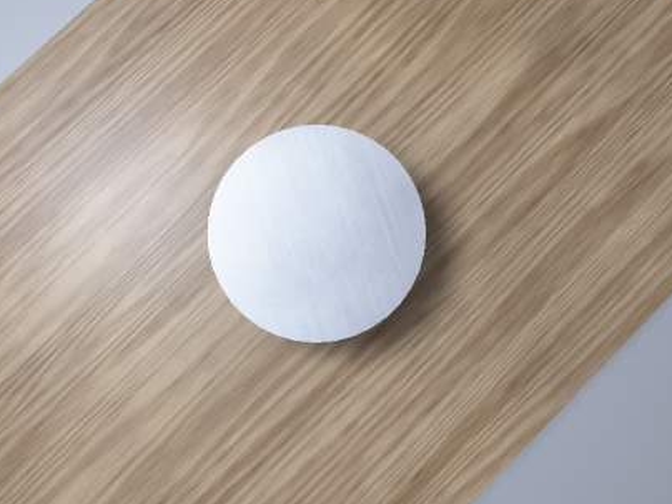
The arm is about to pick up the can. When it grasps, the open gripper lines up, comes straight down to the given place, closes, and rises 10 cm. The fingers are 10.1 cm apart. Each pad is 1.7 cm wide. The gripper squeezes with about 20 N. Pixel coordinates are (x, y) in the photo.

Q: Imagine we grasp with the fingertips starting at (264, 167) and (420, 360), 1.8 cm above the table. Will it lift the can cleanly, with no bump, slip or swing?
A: No.
